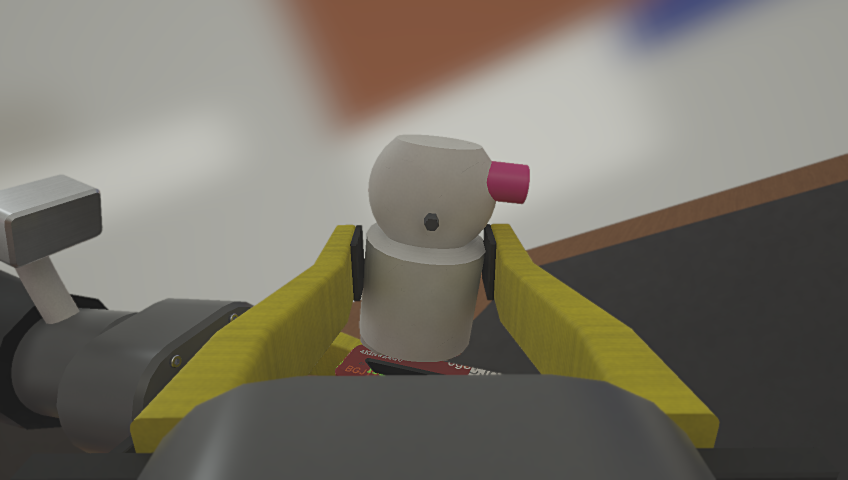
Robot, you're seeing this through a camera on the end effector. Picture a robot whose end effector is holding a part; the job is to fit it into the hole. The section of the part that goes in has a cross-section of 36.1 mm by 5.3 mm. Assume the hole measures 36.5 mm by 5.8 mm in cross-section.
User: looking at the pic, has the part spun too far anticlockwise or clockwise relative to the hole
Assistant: anticlockwise
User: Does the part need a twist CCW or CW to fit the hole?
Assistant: It needs a 21° twist CW.
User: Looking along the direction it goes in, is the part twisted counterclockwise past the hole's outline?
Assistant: Yes.
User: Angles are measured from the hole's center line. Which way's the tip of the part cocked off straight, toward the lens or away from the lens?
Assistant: Away
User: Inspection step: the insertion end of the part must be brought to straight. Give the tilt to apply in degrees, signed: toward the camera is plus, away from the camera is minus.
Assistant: 3°
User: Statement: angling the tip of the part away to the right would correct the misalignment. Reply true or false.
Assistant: true
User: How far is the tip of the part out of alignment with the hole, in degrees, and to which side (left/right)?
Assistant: 7 degrees, left
